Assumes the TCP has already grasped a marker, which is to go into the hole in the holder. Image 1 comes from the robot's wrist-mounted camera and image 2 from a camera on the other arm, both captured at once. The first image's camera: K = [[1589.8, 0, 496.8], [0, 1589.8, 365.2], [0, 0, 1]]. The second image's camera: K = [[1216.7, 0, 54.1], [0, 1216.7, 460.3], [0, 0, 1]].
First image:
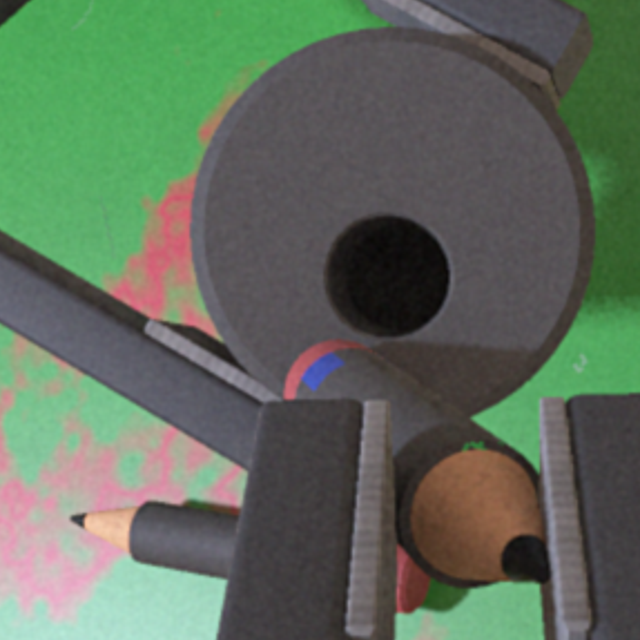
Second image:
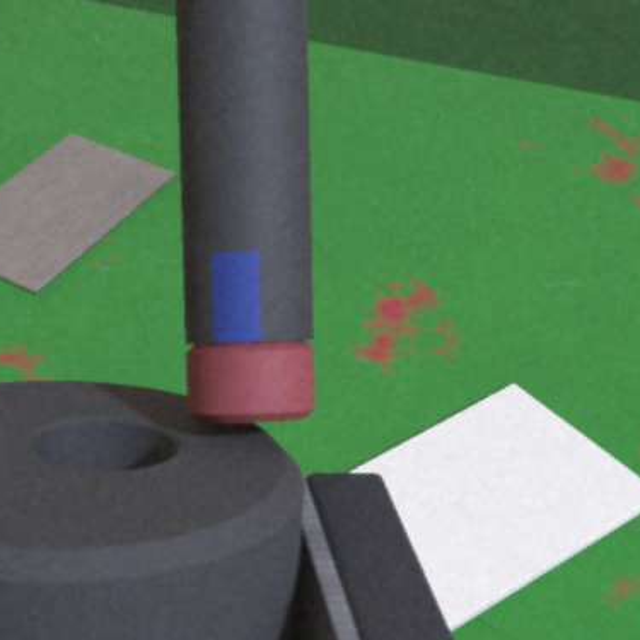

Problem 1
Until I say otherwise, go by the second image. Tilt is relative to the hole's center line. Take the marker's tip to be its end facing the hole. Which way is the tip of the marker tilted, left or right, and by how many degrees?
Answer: Right, 4 degrees
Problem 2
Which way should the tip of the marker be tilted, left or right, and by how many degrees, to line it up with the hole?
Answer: Left, 4 degrees
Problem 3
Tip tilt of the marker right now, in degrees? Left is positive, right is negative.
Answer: -4°
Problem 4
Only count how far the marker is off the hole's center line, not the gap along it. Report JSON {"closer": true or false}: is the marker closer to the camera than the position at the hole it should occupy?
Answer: {"closer": false}
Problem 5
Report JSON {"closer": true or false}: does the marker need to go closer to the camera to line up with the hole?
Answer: {"closer": true}
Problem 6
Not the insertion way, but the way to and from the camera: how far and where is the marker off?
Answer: 3.3 mm too far from the camera
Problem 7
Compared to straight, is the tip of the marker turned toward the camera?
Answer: Yes
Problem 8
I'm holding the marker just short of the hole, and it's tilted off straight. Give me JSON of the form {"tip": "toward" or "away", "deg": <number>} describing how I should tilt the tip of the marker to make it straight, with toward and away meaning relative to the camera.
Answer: {"tip": "away", "deg": 16}
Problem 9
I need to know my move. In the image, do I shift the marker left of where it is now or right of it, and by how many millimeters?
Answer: Left of it, 16.1 mm
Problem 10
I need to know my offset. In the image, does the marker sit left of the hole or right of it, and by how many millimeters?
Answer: Right of it, 16.1 mm
